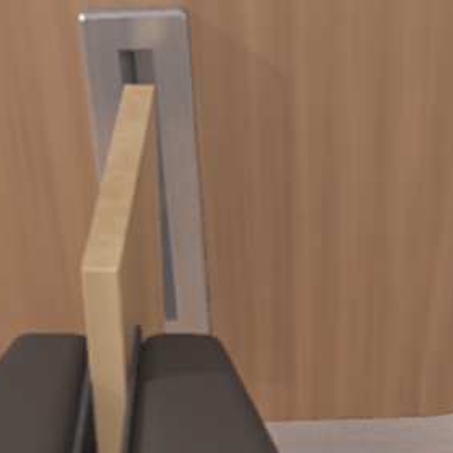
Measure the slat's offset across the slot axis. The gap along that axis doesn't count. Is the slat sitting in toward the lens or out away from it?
out
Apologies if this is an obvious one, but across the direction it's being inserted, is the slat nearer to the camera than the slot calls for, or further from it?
further
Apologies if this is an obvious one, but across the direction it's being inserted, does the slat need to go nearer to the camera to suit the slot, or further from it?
nearer
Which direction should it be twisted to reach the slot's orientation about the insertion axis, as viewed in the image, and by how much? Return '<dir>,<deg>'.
counterclockwise,3
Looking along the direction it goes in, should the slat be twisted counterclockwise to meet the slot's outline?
Yes.
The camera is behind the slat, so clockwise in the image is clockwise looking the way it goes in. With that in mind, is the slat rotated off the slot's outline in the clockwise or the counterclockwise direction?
It's rotated off in the clockwise direction.
